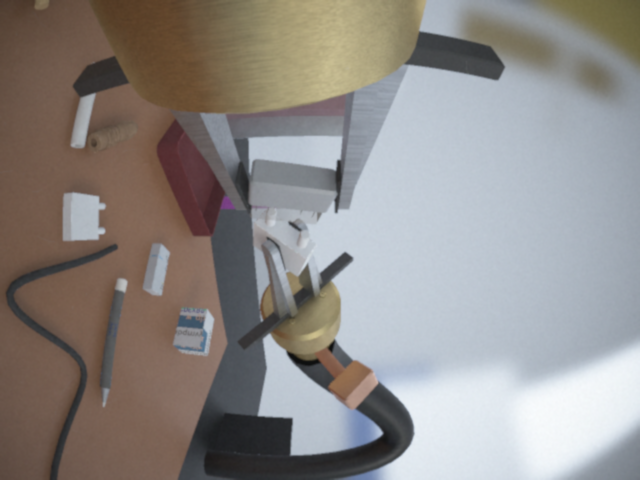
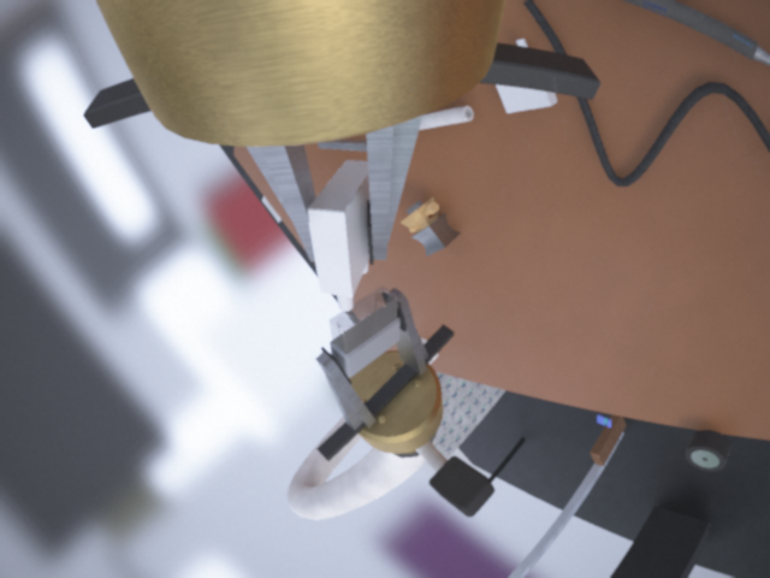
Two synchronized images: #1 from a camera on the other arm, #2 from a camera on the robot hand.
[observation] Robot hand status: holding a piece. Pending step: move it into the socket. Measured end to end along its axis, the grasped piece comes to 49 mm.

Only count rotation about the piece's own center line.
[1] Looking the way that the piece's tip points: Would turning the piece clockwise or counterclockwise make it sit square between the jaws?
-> counterclockwise
